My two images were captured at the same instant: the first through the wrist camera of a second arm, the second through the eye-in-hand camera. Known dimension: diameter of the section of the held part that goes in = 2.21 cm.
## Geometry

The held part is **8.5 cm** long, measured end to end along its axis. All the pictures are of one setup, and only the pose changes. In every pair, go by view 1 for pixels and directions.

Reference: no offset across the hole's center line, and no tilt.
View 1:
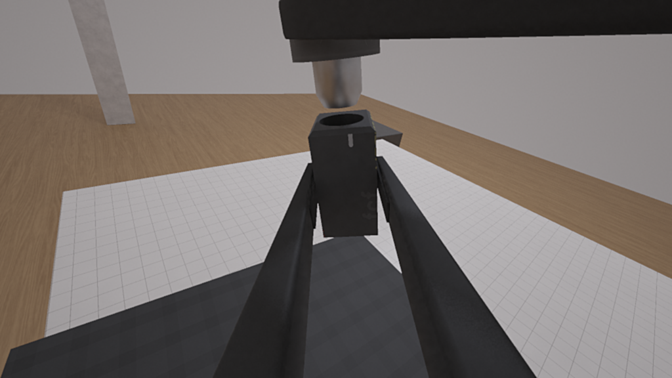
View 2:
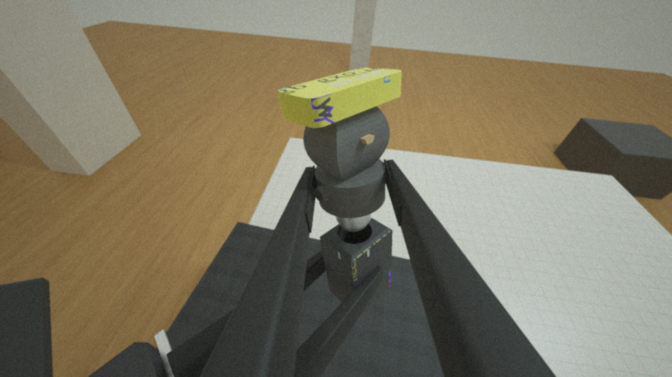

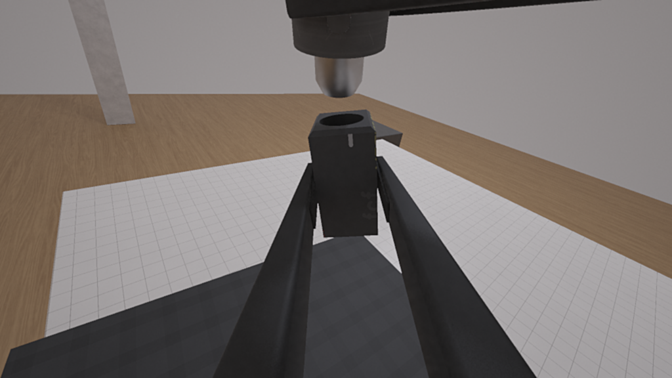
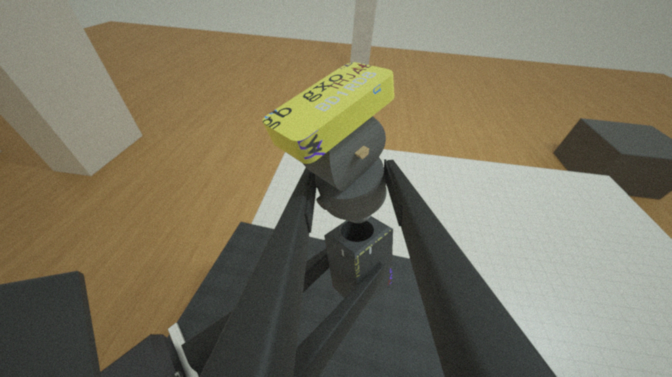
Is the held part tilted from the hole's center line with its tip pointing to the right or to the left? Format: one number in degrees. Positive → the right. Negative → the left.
-6
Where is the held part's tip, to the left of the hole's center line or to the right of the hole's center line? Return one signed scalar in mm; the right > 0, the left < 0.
-0.2
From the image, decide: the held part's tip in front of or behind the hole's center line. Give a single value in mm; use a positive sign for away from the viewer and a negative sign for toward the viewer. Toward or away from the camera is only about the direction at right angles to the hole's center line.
2.8
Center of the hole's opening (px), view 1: x=341, y=119
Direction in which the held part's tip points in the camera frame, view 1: [-0.01, 0.72, 0.70]

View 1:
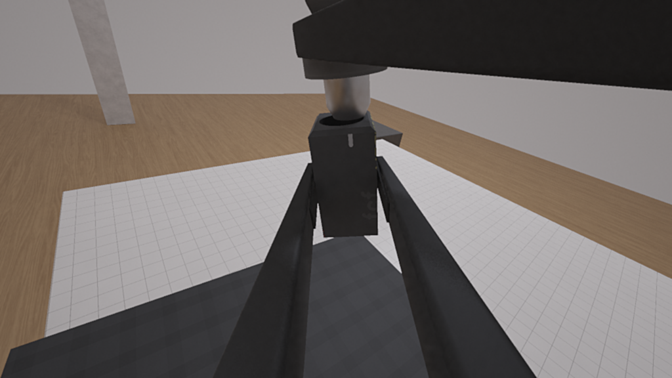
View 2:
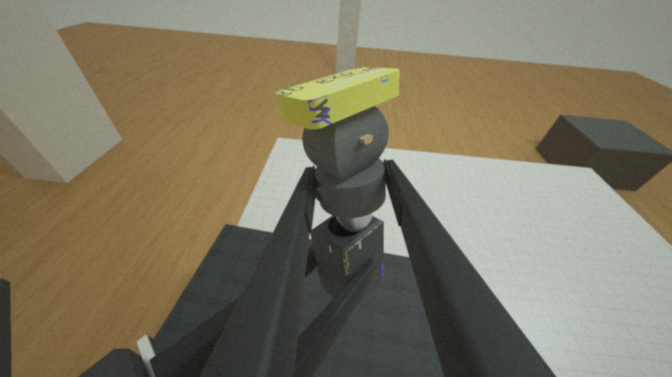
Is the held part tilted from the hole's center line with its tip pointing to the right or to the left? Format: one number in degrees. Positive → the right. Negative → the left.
1
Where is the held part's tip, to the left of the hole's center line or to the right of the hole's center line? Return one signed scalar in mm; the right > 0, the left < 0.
4.2
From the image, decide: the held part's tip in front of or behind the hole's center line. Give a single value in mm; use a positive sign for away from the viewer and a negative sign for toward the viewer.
4.6
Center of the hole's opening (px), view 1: x=341, y=119
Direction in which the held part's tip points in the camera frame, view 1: [0.11, 0.86, 0.50]

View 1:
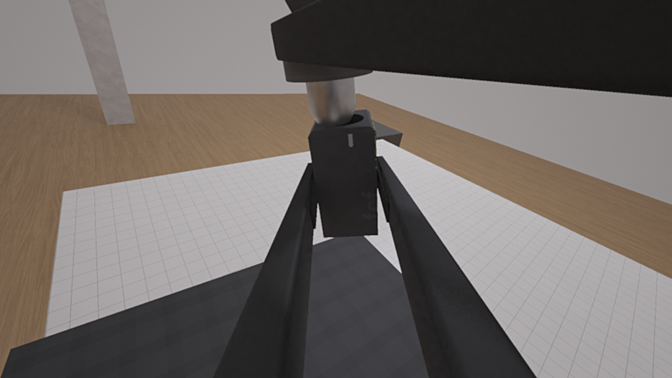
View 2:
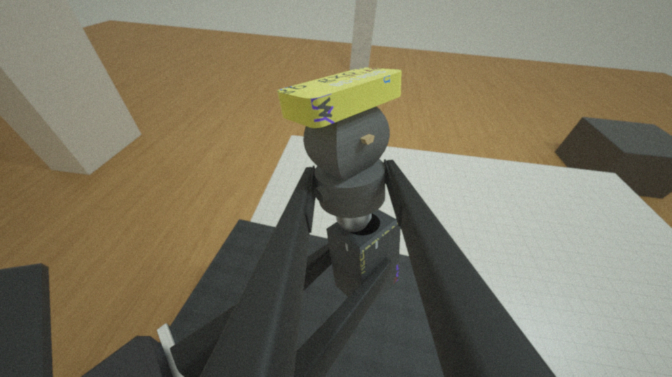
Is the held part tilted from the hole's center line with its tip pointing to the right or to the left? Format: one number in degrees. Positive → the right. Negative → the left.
0
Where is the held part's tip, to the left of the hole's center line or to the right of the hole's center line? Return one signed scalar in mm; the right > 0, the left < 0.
-3.7
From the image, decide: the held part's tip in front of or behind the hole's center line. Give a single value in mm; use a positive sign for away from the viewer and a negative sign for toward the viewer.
-3.6
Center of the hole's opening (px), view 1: x=341, y=119
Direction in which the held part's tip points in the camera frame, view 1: [0.10, 0.87, 0.48]

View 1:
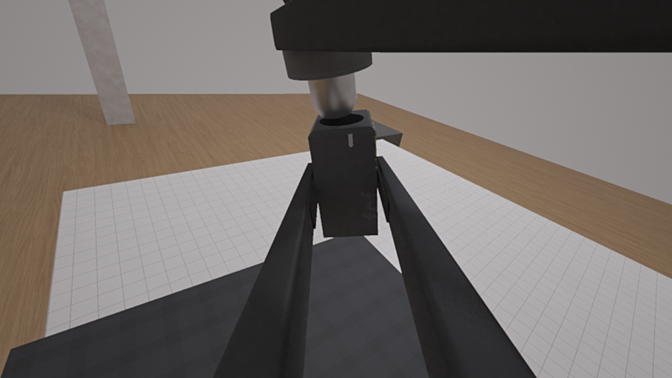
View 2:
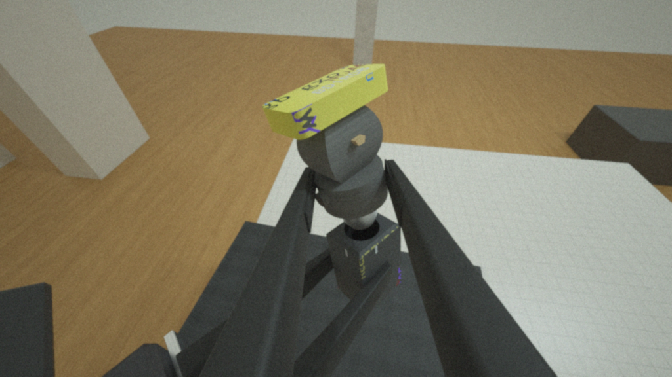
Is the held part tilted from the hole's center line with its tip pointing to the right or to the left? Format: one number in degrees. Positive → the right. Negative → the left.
3
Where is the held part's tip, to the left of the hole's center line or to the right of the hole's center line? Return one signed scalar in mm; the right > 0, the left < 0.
-2.3
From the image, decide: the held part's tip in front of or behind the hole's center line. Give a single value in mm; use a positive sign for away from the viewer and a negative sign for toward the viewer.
2.6
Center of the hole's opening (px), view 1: x=341, y=119
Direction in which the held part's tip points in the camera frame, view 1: [0.14, 0.81, 0.57]

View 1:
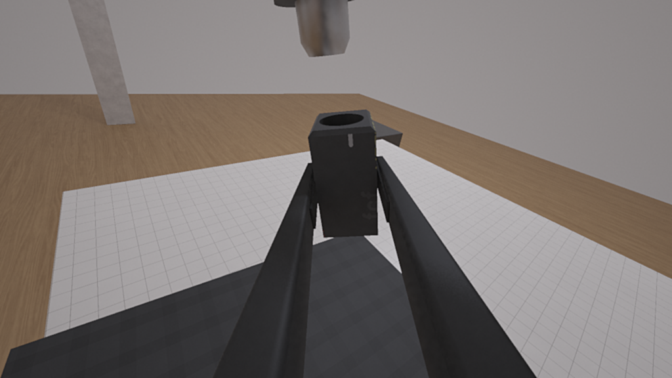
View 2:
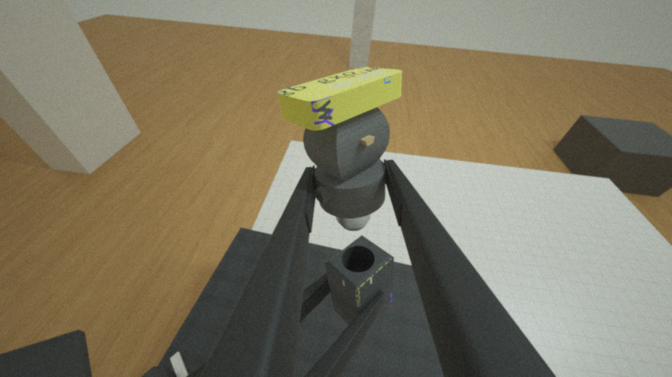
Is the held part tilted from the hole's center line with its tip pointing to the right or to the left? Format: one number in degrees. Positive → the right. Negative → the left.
0
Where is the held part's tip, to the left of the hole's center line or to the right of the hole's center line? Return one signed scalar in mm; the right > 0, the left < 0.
-4.1
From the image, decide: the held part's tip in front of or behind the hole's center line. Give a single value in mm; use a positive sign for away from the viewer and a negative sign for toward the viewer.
3.0
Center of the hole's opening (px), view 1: x=341, y=119
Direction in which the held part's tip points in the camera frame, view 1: [0.10, 0.87, 0.48]
